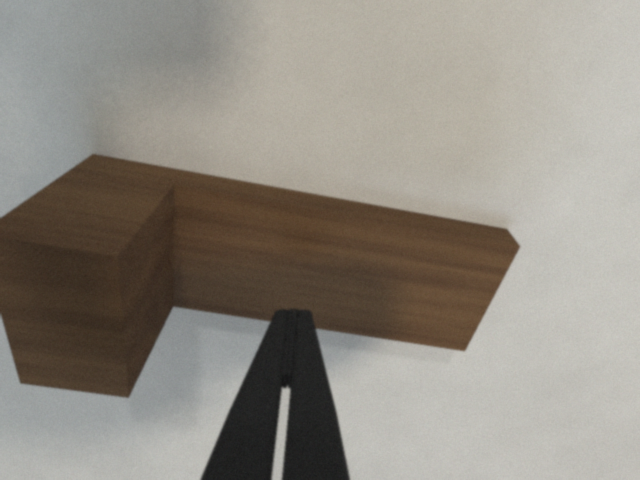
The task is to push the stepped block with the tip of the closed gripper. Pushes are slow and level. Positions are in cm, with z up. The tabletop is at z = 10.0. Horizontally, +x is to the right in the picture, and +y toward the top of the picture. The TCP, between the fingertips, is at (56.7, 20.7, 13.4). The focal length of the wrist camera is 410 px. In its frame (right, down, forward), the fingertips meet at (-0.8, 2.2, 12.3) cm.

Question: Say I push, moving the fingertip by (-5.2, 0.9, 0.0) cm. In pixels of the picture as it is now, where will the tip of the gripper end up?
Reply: (114, 289)

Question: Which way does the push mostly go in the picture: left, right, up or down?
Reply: left

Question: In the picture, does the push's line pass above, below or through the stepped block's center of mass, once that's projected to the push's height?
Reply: Through it

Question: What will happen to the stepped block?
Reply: It slides along with almost no turn.

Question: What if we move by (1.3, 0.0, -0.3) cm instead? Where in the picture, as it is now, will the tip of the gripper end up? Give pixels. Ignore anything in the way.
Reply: (337, 309)

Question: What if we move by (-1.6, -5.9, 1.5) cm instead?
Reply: (251, 475)

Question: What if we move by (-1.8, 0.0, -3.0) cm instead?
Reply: (250, 258)
